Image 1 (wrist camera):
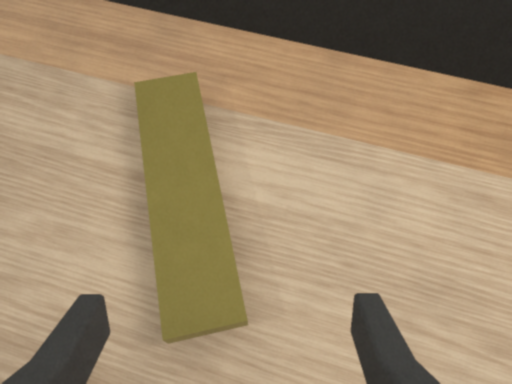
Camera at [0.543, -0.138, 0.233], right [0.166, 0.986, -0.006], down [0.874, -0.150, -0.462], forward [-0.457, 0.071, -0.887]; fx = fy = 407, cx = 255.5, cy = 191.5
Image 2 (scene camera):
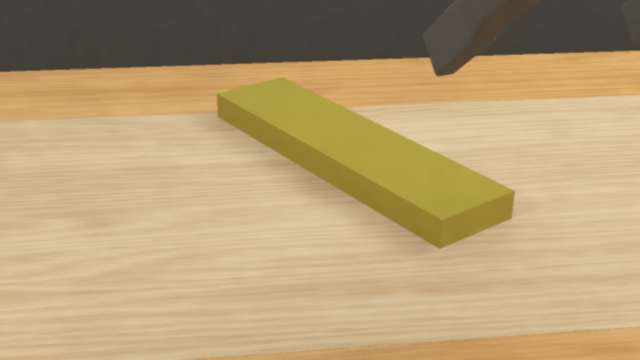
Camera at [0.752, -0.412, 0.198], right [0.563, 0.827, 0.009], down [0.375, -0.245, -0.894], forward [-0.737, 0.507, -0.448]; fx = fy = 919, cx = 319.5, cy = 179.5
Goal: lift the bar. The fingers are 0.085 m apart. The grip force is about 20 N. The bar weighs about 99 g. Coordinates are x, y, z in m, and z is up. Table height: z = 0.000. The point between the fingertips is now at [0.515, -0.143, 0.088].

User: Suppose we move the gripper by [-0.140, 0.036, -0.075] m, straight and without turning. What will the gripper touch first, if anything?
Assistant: The bar

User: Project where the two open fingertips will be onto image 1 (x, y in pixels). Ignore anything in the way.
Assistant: [198, 116] and [324, 116]

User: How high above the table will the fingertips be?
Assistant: 0.013 m

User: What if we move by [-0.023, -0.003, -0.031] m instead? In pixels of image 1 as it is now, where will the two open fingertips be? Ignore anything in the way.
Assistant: [122, 277] and [316, 276]

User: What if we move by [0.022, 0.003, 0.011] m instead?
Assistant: [106, 381] and [390, 380]

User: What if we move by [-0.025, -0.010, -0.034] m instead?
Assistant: [110, 276] and [299, 275]
